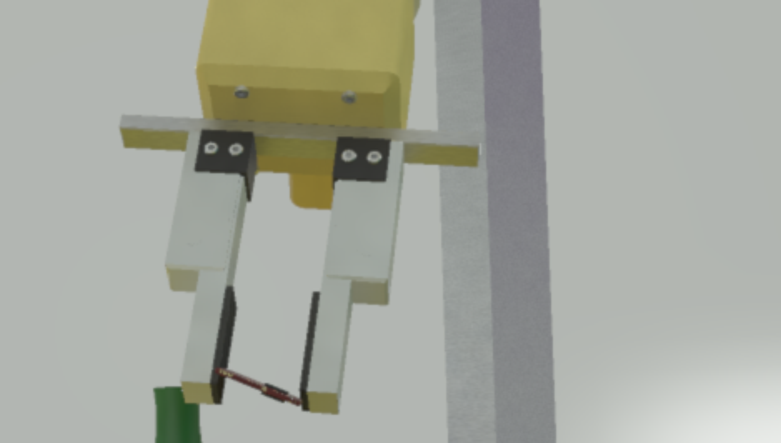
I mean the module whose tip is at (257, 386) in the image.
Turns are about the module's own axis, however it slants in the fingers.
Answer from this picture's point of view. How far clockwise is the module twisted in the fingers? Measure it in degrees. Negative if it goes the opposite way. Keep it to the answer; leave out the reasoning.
18
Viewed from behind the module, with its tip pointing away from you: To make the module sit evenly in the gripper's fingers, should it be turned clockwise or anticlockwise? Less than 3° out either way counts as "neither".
Clockwise
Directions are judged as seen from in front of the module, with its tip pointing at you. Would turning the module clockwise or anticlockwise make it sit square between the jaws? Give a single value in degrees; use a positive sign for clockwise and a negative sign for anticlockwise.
-18
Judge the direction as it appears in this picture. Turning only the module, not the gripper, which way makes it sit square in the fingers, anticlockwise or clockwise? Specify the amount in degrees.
Anticlockwise, 18°
